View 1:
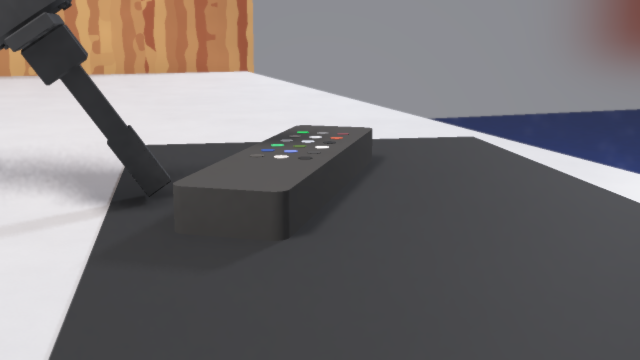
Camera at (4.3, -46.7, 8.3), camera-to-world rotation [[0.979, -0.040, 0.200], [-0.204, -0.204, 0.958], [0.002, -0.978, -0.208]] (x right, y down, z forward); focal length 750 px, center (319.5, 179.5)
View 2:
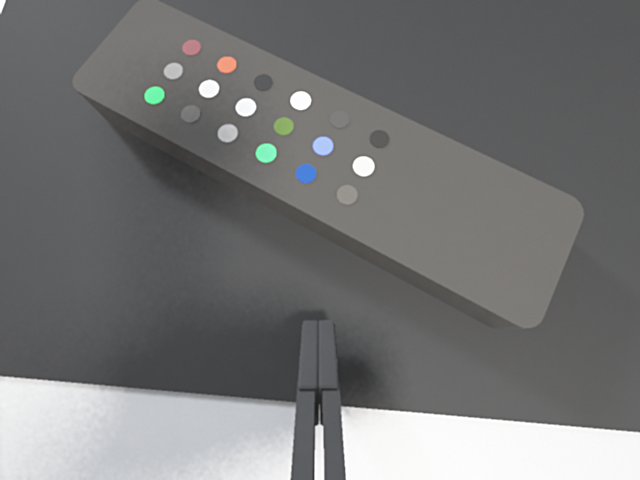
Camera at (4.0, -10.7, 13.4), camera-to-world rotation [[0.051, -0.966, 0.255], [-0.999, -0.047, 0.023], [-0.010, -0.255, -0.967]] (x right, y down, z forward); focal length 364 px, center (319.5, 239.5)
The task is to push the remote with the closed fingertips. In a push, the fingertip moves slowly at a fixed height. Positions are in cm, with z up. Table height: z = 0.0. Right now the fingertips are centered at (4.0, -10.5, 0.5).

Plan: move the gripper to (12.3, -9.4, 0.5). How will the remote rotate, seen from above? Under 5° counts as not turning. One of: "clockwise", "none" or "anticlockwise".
none

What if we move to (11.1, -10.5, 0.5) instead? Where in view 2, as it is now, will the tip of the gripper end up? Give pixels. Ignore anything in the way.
(328, 149)
